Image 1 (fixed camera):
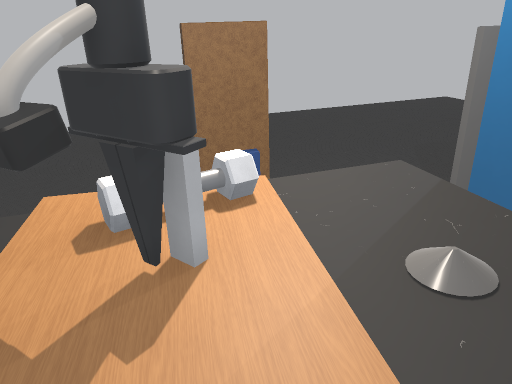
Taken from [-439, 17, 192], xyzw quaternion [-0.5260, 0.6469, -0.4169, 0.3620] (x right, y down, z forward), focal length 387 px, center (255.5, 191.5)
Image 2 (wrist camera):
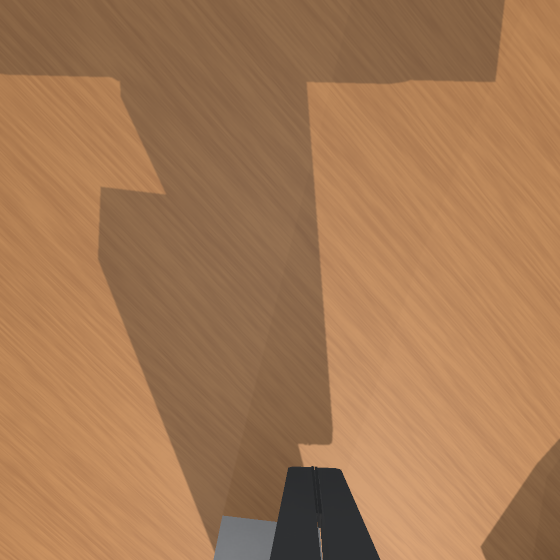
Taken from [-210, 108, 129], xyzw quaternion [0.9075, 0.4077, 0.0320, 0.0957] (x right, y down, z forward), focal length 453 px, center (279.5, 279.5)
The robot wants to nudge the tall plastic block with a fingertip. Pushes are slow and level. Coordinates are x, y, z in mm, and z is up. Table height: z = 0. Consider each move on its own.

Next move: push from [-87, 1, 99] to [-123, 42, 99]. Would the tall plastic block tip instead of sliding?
Yes

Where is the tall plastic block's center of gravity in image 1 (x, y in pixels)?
[183, 206]

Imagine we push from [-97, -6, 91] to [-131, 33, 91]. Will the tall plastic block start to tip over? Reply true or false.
true
